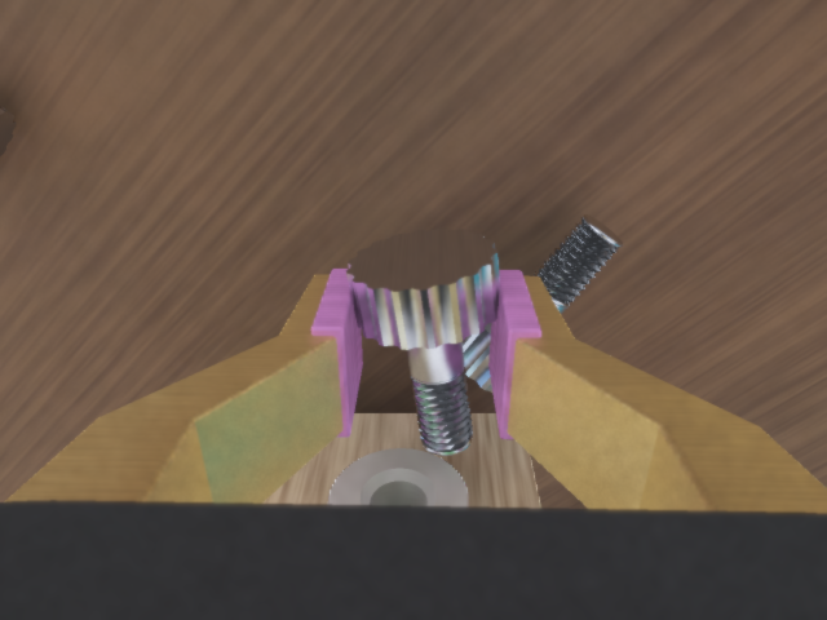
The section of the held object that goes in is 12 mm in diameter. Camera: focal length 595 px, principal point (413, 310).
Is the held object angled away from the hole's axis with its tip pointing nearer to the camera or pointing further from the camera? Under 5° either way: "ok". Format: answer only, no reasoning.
ok
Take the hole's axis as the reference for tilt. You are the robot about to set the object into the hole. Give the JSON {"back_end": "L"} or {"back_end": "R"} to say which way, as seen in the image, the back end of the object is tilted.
{"back_end": "L"}
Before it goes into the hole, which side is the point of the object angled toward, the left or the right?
It's angled toward the right.
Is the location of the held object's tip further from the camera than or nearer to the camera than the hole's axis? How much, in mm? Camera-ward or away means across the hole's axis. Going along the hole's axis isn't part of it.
10 mm further
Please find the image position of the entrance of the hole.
(398, 496)
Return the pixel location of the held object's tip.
(447, 438)
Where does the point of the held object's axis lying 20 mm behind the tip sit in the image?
(436, 364)
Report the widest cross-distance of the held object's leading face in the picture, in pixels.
51
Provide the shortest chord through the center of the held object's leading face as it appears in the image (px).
34
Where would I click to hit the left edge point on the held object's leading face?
(422, 441)
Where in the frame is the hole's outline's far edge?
(399, 474)
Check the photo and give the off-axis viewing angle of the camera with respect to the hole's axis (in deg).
43.2
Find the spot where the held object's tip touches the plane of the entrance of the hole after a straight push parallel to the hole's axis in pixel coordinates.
(447, 462)
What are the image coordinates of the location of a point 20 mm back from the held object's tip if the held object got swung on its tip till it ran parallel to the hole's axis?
(448, 365)
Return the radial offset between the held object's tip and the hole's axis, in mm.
15
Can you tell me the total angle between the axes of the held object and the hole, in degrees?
7.2
